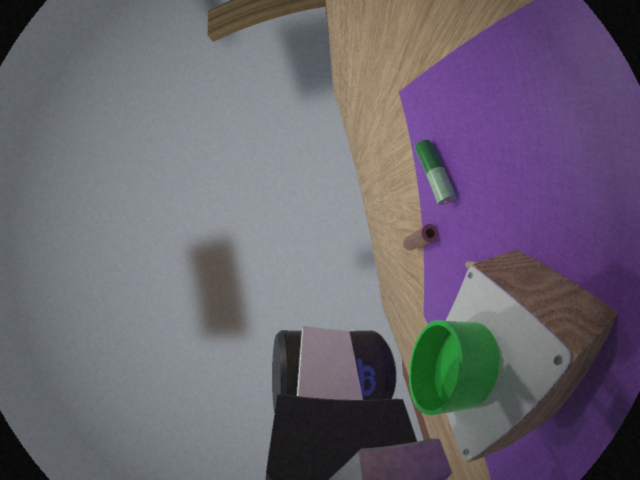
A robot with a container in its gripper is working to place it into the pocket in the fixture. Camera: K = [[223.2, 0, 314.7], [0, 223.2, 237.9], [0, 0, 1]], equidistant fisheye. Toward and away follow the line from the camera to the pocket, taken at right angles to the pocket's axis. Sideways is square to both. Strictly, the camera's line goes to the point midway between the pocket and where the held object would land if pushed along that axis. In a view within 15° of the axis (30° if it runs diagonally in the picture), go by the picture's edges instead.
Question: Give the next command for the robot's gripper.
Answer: Tilt the container's rear end 10.1° toward the top of the picture and 10.5° further from the camera, pivoting on its leading end. Move the container 3 mm toward the top of the picture and 2 mm further from the camera. Then slide it straight in.
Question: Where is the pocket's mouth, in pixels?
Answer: [431, 367]
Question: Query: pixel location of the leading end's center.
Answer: [373, 372]
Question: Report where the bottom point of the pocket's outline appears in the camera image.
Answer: [427, 410]
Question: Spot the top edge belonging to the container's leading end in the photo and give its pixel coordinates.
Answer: [371, 334]
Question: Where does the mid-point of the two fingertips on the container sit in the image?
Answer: [315, 369]
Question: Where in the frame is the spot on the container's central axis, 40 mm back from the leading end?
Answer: [288, 377]
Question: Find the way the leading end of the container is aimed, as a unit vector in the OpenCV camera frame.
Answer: [0.97, 0.12, 0.23]
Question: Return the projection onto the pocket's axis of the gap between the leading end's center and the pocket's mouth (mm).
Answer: 34 mm
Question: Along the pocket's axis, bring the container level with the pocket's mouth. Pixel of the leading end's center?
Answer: [433, 372]
